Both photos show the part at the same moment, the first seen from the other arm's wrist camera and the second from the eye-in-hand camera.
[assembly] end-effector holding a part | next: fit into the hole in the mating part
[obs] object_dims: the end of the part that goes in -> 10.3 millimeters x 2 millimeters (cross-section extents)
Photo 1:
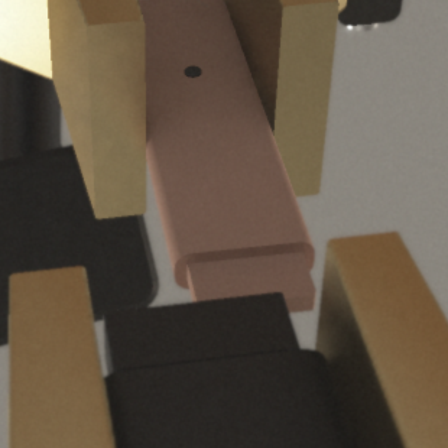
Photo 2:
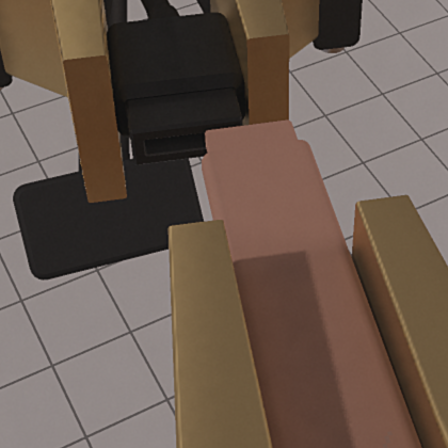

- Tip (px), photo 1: (257, 309)
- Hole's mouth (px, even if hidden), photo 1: (192, 323)
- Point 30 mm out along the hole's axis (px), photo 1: (136, 98)
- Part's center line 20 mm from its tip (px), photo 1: (215, 165)
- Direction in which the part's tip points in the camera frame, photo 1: [0.12, 0.63, -0.76]
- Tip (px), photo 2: (247, 131)
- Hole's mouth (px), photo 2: (187, 142)
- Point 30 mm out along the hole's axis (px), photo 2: (223, 324)
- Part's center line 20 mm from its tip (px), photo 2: (282, 246)
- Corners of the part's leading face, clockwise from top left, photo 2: (206, 130), (288, 119), (288, 132), (207, 143)
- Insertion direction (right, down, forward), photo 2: [-0.16, -0.66, 0.73]
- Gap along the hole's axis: 5.8 mm
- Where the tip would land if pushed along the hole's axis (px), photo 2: (240, 102)
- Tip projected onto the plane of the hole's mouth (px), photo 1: (272, 359)
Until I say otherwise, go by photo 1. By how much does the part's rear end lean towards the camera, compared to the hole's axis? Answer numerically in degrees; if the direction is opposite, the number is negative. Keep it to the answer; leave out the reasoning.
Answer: -2
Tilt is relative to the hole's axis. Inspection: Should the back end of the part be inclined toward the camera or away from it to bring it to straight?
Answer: The back end should be inclined 2° toward the camera.
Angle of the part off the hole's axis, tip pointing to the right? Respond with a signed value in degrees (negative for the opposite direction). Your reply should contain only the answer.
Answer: 0
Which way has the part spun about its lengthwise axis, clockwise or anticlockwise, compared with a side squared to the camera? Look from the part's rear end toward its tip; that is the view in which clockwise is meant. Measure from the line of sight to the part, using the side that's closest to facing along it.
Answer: Anticlockwise
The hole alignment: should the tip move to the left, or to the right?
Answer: Left
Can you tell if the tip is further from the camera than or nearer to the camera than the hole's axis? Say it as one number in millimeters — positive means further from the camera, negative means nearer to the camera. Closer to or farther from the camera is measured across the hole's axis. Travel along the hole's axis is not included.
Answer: 6.7
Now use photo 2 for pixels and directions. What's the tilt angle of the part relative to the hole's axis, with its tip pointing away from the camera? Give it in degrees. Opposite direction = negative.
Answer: 1
